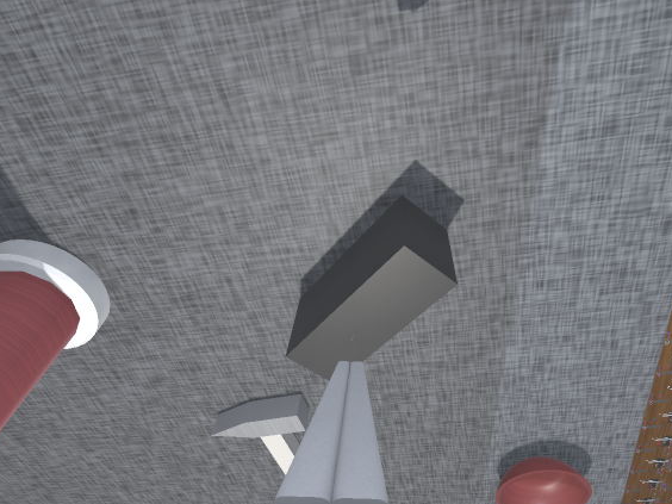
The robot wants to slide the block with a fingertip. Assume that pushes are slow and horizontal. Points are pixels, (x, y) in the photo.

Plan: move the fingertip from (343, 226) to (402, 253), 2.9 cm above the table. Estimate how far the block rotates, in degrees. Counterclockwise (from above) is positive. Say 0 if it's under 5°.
-25
